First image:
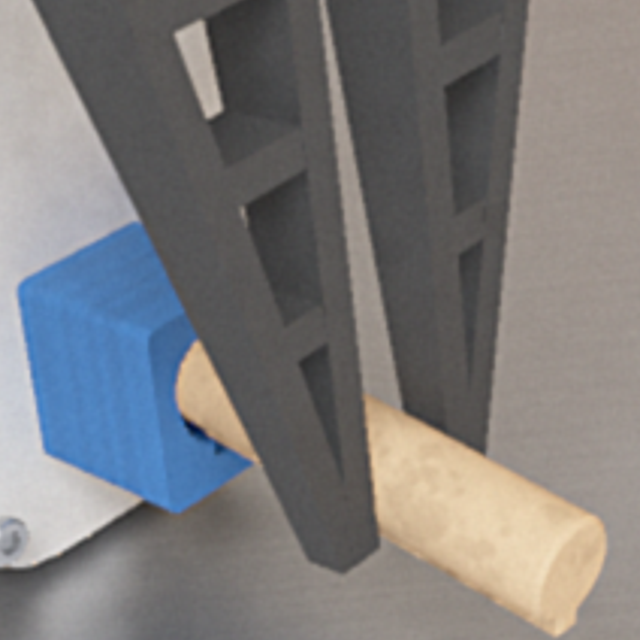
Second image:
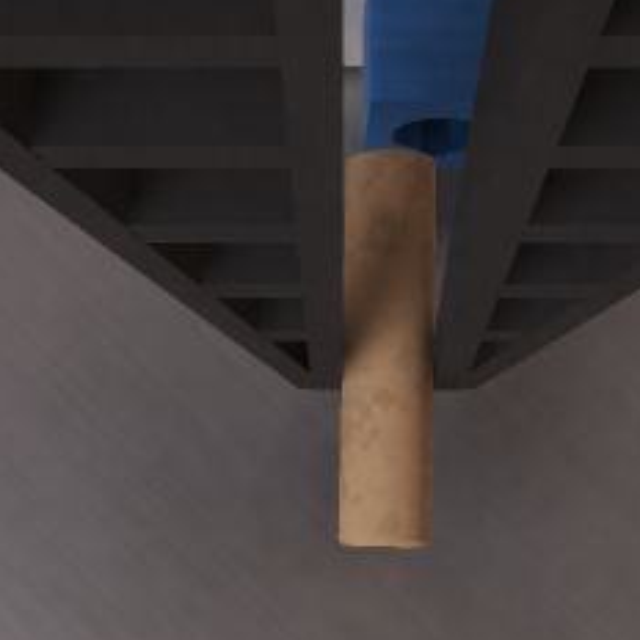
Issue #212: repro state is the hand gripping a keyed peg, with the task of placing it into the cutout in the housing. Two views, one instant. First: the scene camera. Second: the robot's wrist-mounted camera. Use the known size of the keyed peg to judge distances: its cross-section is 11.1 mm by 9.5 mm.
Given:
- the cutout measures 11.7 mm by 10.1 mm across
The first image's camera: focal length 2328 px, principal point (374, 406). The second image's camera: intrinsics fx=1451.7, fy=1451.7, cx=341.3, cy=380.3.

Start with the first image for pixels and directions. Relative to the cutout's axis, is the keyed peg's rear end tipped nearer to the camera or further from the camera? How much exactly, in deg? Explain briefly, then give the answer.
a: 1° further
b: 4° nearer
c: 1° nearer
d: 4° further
Tip at (210, 370)
30 mm back along its center line: (469, 514)
If it were straight, that would be at (472, 472)
The difference has a component of 15.7 px further from the camera
At about 6.74 px/mm, that's 15.7 / 6.74 = 2.3 mm
Its rear end leans asin(2.3 / 30) = 4° that way, so its tip points nearer to the camera
Answer: d
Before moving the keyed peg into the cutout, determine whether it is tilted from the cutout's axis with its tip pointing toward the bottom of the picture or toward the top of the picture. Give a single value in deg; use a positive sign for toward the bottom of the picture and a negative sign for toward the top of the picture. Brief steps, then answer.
Tip at (210, 370)
30 mm back along its center line: (469, 514)
If it were straight, that would be at (472, 472)
The difference has a component of 40.2 px toward the bottom of the picture
At about 12.27 px/mm, that's 40.2 / 12.27 = 3.3 mm
Its rear end leans asin(3.3 / 30) = 6° that way, so its tip points toward the top of the picture
Answer: -6
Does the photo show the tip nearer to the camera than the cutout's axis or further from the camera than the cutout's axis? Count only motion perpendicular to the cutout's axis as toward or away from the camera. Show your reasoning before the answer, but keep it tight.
The first image: tip at (210, 370), cutout at (221, 390)
The second image: tip at (391, 159), cutout at (439, 137)
Let g be the gap along the axis, d the offset away from the first image's camera, and s the offset downward in the first image
s ≈ -1.3 mm
In the first image it looks -1.6 mm out along the axis: 0.77 g + 0.64 d = -1.6
In the second image it looks -5.1 mm across the axis (right is positive): 0.69 d - 0.72 s = -5.1
Solving: g = 5.2 mm, d = -8.7 mm
Answer: Nearer
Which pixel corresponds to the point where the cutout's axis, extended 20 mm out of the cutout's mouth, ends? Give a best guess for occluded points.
(383, 454)
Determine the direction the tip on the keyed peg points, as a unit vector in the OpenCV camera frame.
[-0.75, -0.40, 0.53]
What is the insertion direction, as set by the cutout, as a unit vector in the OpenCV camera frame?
[-0.75, -0.29, 0.59]
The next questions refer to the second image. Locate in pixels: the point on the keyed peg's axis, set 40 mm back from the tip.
(384, 538)
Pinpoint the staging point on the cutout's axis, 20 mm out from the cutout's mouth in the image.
(441, 310)
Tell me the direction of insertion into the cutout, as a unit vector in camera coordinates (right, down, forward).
[0.01, -0.98, 0.22]
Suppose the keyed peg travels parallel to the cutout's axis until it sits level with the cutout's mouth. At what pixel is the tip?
(391, 112)
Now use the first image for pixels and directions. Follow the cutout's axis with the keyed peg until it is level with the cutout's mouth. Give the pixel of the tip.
(169, 353)
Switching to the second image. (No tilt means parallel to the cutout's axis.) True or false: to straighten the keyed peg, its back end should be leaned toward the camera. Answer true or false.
true
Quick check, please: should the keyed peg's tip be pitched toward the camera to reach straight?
No
